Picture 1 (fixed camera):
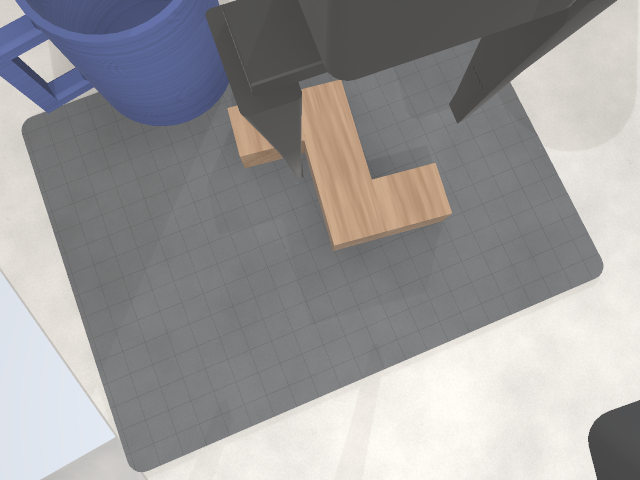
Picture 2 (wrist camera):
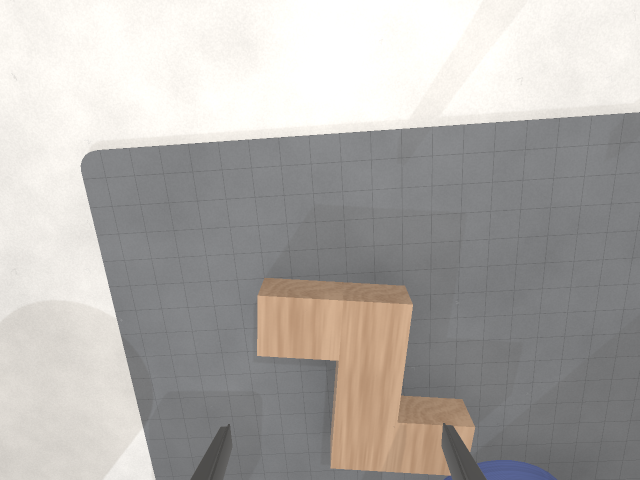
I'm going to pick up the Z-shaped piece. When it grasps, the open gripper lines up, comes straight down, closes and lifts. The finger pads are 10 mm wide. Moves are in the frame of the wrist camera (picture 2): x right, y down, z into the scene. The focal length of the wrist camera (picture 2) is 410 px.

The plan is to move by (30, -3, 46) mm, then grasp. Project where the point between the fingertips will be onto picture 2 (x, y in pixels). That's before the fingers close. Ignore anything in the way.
(396, 382)

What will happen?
It's held firmly, and lifts cleanly.
